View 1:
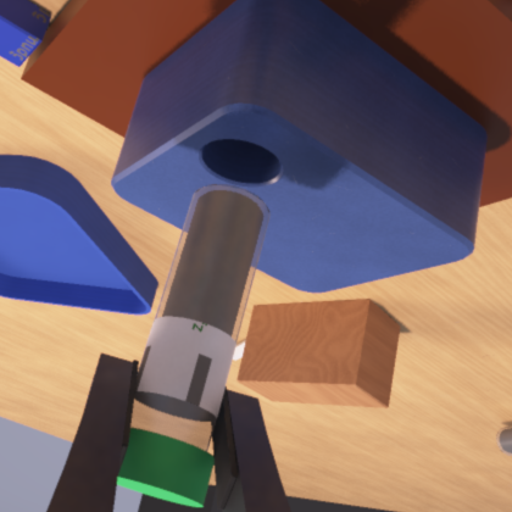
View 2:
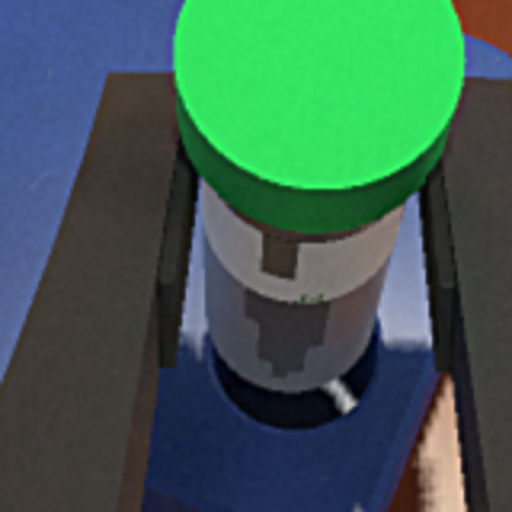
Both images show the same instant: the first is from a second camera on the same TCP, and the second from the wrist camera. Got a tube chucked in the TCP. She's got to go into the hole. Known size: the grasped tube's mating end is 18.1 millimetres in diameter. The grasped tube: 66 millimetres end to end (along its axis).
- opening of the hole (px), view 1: (240, 164)
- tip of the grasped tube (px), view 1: (232, 203)
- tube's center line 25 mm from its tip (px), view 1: (203, 303)
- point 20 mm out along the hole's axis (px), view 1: (221, 241)
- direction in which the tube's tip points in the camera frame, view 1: [0.28, -0.90, 0.34]
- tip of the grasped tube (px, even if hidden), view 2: (289, 308)
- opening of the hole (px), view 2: (294, 344)
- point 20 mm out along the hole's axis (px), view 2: (294, 289)
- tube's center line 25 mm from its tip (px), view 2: (298, 230)
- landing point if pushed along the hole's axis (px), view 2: (289, 334)
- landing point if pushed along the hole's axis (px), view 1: (241, 167)

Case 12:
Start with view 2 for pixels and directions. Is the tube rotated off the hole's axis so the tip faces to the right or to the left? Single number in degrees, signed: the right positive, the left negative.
-2

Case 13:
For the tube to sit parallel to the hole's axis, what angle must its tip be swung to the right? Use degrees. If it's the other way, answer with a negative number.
+2

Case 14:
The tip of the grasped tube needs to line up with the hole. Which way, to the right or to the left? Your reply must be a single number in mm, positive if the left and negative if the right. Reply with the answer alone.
-1

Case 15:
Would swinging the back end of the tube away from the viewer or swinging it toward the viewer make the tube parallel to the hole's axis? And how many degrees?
0°

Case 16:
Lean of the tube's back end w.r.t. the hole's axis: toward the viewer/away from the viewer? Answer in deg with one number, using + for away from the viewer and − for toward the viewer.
0
